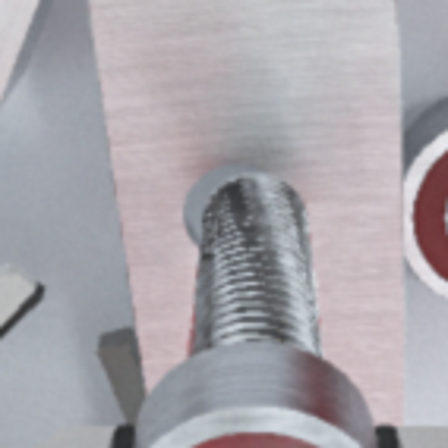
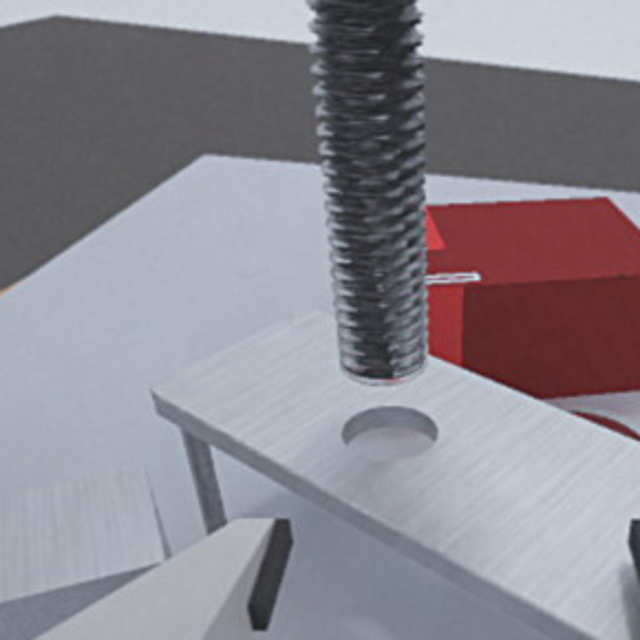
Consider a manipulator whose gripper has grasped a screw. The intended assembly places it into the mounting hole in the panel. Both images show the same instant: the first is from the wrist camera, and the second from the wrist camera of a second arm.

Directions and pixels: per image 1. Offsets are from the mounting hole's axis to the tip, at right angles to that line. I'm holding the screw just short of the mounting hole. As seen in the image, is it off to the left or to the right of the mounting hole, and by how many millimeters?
To the right, 2.7 mm
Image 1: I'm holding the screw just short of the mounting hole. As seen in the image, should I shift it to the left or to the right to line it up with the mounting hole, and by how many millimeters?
To the left, 2.7 mm
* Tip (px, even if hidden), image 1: (255, 219)
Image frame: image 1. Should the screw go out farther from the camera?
Yes
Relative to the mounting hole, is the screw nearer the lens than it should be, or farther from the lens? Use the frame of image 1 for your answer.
Nearer
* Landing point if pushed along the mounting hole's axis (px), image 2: (385, 417)
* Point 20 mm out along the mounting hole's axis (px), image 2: (386, 331)
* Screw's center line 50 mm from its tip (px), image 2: (366, 34)
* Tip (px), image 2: (383, 365)
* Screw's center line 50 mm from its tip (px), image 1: (255, 399)
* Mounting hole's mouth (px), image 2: (390, 432)
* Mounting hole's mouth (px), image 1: (237, 215)
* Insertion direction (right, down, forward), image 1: [0.00, -0.58, 0.82]
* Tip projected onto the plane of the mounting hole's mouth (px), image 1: (255, 192)
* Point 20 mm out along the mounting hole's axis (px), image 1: (235, 269)
